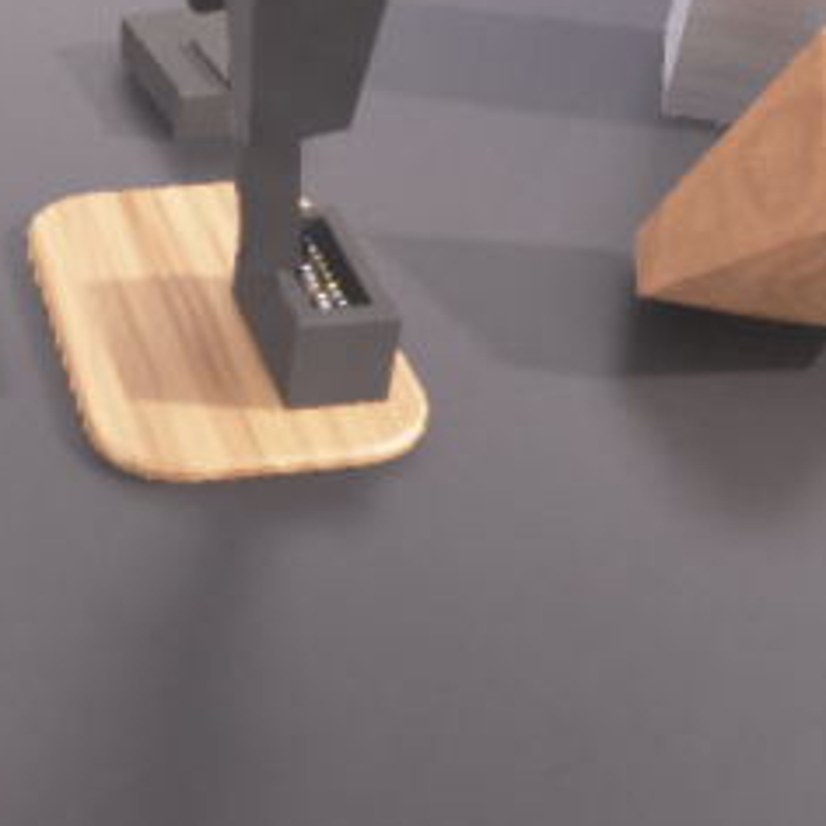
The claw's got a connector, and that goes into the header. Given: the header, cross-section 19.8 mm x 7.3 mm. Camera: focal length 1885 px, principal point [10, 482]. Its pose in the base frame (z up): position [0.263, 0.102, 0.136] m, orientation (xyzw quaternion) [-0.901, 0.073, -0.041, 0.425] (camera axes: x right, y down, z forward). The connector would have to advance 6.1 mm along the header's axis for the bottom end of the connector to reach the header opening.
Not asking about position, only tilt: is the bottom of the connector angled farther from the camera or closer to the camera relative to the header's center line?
Farther

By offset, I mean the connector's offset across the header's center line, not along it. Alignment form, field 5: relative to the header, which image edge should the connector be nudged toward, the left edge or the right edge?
Right edge

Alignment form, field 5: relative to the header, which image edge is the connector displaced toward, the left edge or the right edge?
Left edge

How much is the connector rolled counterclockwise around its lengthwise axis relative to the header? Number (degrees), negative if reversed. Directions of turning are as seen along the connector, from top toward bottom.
-11

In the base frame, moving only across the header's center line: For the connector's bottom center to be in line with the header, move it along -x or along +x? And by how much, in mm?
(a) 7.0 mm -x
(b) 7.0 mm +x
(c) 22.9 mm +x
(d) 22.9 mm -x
b

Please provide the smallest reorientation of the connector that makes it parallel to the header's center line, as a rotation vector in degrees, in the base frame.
[-4, 8, 0]

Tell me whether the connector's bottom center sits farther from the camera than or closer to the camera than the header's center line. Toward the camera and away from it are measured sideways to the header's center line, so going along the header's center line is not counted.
Closer

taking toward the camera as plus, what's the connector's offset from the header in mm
+2.5 mm

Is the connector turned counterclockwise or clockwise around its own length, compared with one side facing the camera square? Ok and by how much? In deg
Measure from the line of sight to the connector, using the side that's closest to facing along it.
3° counterclockwise

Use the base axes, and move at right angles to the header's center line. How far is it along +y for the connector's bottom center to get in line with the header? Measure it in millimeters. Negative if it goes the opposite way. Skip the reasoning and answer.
+0.2

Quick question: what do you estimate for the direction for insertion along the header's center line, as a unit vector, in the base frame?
[0.00, 0.00, -1.00]

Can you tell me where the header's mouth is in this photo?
[318, 260]

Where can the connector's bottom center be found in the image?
[266, 221]

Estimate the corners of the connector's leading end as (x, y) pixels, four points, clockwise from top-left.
[233, 175], [288, 171], [301, 271], [243, 275]

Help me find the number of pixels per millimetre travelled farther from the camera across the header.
4.5

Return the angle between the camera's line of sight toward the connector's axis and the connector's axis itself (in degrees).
52

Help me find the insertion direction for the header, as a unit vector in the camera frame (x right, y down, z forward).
[-0.01, 0.77, 0.64]

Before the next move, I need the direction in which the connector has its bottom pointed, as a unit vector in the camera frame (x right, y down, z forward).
[0.11, 0.70, 0.70]

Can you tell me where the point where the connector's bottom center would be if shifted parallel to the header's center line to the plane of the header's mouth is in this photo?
[261, 266]

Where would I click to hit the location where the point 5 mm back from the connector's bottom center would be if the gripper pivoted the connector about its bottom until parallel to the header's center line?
[270, 184]

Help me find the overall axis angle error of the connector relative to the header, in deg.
9
